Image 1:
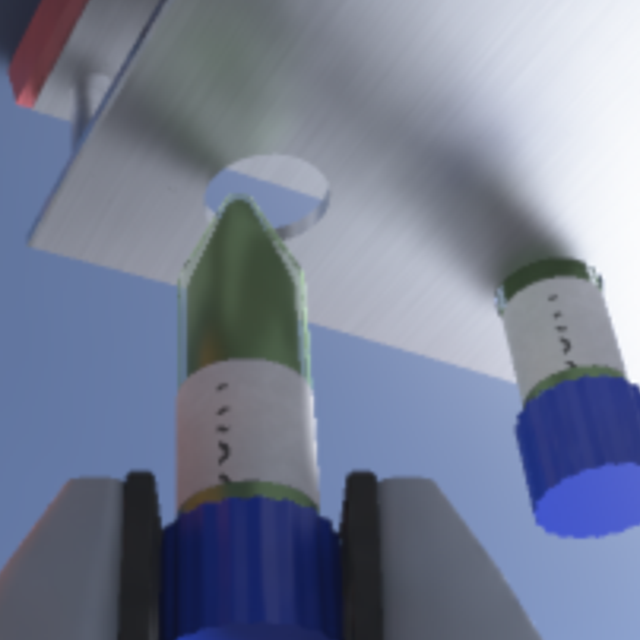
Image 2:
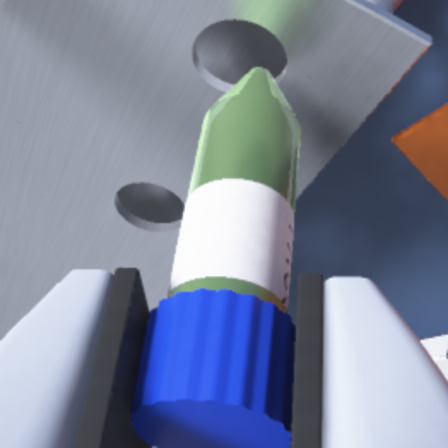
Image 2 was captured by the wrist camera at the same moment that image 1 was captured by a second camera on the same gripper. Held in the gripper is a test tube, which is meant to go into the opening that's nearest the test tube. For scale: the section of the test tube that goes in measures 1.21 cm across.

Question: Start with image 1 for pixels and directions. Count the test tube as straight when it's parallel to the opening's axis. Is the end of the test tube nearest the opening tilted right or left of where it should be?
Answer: right
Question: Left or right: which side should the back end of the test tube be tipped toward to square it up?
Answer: Right
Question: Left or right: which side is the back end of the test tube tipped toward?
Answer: Left
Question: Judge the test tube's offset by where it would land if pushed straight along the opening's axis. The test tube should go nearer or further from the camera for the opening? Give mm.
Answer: Further, 2 mm.
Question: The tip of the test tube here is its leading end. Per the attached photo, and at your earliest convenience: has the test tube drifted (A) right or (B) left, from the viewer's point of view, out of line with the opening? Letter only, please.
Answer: B
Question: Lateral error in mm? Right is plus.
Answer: -3 mm
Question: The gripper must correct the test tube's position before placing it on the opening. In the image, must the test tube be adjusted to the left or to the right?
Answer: To the right
